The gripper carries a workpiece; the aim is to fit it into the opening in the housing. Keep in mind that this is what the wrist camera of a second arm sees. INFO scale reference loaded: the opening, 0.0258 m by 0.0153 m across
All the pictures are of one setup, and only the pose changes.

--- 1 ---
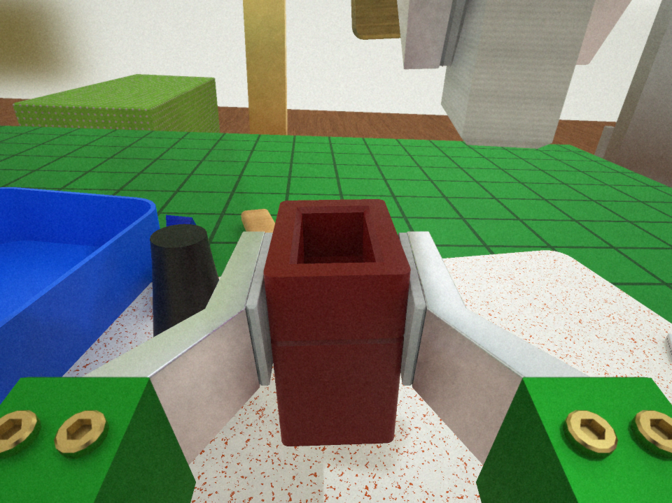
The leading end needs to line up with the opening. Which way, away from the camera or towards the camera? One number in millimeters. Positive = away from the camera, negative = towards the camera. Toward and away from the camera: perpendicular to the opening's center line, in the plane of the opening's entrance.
19.8

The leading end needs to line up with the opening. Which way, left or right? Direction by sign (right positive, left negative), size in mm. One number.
-23.8
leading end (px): (485, 127)
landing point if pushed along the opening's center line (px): (457, 289)
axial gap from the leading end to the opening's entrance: 26.3 mm

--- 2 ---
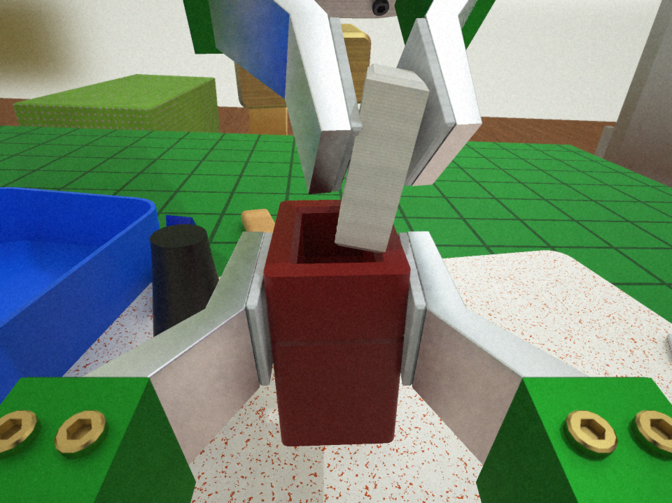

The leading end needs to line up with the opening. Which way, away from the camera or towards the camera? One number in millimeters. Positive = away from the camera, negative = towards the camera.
1.0

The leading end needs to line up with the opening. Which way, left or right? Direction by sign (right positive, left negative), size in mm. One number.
-5.5
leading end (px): (360, 228)
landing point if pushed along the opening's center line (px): (359, 232)
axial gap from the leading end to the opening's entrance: 1.0 mm

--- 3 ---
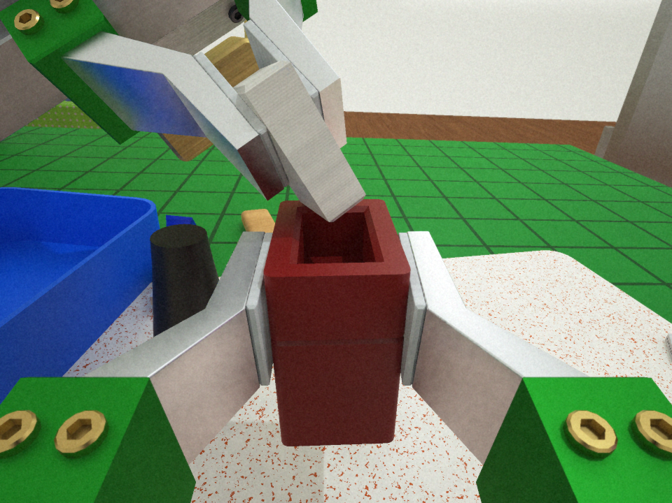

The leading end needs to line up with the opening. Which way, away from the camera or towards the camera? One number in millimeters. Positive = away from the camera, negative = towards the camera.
-8.7

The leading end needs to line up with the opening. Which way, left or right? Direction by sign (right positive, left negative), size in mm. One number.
0.4
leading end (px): (332, 201)
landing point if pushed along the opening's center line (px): (332, 214)
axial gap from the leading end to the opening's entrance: 3.3 mm

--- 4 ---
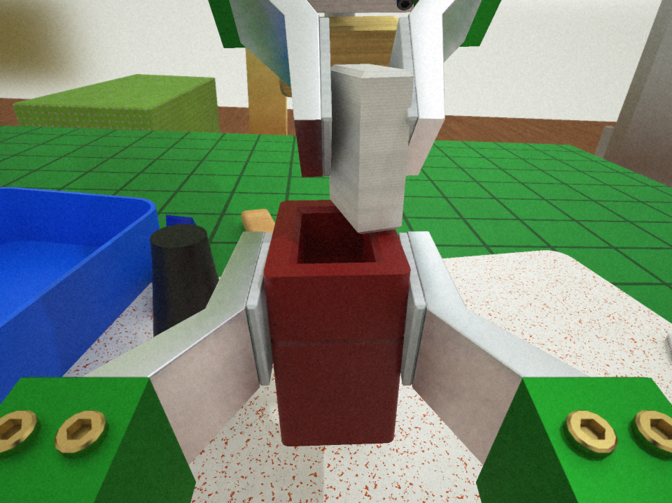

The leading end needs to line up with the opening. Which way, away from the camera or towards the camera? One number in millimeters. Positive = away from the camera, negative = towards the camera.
-6.8

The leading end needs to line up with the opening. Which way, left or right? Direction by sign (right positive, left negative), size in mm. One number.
-6.3
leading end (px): (362, 215)
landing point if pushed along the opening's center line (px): (362, 218)
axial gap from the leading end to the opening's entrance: 0.7 mm

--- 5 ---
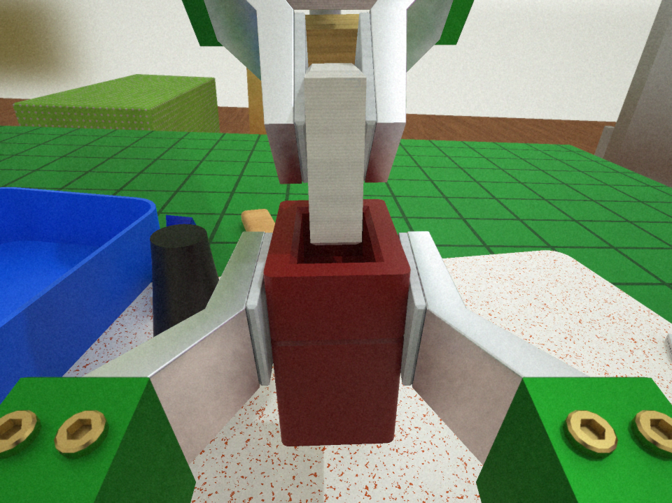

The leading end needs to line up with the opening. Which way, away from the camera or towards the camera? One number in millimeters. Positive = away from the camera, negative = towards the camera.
0.0

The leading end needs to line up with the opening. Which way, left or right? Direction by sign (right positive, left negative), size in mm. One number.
0.0
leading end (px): (334, 225)
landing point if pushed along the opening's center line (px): (334, 230)
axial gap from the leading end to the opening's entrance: 1.3 mm
